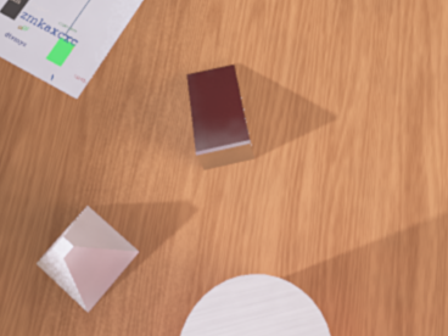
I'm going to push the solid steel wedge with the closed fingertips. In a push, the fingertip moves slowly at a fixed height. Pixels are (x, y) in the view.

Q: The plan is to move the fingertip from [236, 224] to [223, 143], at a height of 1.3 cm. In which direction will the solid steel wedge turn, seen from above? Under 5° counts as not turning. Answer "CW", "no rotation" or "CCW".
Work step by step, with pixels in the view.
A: In the view, it goes mostly up.
The center of mass is at [220, 124].
The push's line passes through the center of mass.
Pushing up, through the center of mass, slides it with almost no turn.
Answer: no rotation
